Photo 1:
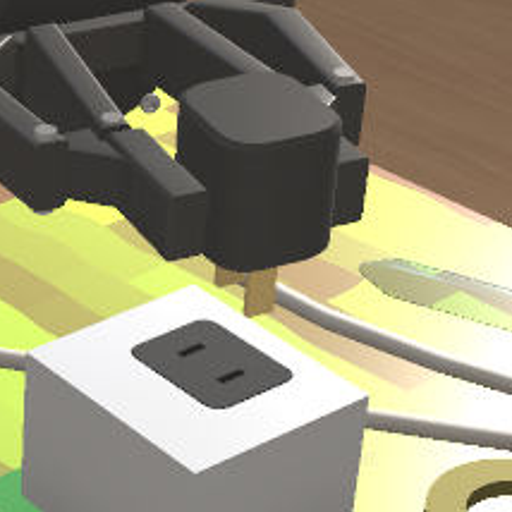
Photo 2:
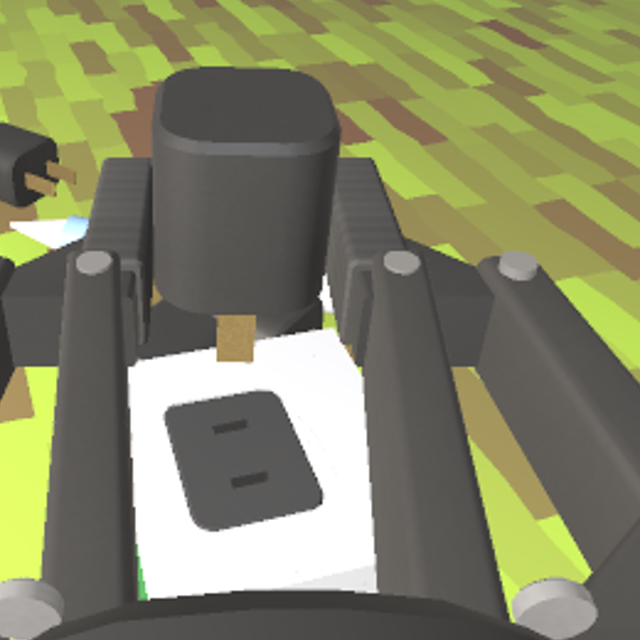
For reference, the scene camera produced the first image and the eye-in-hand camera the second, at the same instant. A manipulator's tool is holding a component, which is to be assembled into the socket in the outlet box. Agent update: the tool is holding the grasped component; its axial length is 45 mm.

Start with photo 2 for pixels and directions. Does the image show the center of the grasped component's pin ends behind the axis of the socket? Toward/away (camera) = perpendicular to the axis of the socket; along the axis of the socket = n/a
Yes
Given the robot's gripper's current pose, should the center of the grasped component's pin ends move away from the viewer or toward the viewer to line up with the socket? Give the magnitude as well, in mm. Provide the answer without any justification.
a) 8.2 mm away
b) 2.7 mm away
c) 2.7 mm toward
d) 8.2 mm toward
d
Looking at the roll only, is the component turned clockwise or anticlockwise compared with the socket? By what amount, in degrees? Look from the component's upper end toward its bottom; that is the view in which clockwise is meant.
14° clockwise
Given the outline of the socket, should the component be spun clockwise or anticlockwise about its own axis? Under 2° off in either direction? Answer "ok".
Anticlockwise
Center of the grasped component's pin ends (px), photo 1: (243, 299)
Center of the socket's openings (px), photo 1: (210, 363)
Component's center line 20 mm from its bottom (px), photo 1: (250, 217)
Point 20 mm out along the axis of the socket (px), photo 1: (218, 285)
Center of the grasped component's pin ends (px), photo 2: (233, 336)
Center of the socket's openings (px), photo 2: (240, 452)
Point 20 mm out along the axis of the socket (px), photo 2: (243, 372)
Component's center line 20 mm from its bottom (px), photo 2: (237, 243)
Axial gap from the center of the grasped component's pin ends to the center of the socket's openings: 20.9 mm
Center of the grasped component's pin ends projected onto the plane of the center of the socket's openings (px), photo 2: (231, 418)
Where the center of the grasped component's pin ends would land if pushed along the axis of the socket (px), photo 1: (235, 381)
